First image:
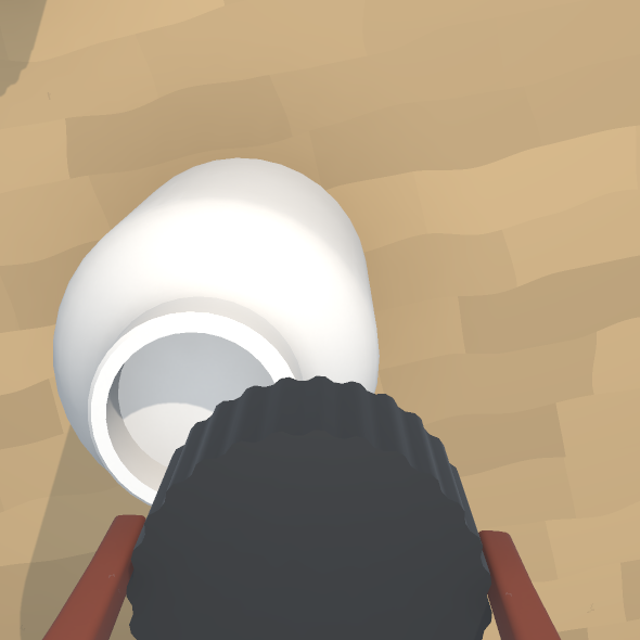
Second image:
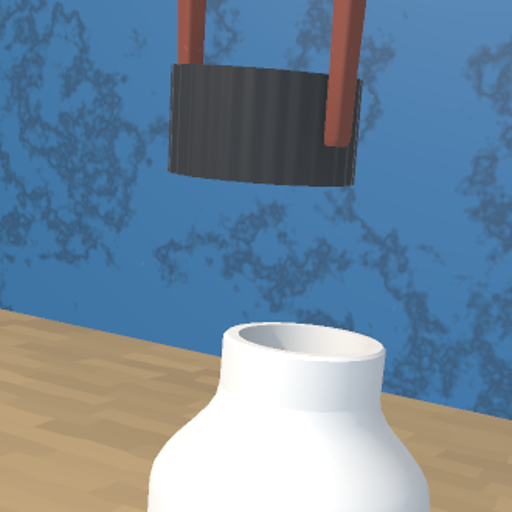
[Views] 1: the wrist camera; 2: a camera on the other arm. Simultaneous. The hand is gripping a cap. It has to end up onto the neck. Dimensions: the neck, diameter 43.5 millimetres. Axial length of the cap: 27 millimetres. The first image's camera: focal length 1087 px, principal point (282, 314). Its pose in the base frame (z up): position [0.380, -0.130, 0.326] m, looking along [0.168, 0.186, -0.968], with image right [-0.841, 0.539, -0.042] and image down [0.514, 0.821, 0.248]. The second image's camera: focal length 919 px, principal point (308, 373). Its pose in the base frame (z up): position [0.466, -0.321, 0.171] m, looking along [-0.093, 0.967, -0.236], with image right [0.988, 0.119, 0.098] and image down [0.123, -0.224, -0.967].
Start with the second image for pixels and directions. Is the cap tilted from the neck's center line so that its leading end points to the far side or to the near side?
far side
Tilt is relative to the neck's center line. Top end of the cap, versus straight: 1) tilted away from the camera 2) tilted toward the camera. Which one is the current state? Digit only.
2
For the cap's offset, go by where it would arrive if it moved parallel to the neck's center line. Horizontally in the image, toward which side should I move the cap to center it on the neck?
The right.
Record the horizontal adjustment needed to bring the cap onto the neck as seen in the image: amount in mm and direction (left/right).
16 mm right
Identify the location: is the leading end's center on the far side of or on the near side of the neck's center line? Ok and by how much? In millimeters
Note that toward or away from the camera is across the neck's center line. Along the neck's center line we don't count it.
far side, 19 mm
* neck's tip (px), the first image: (194, 418)
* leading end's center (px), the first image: (311, 526)
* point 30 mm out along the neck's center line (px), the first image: (173, 477)
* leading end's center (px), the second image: (261, 177)
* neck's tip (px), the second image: (305, 338)
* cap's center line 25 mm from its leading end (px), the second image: (267, 82)
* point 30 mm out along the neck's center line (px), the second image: (316, 225)
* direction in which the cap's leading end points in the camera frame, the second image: [-0.07, 0.96, 0.26]
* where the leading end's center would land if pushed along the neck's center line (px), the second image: (249, 320)
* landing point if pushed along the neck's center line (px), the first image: (314, 438)
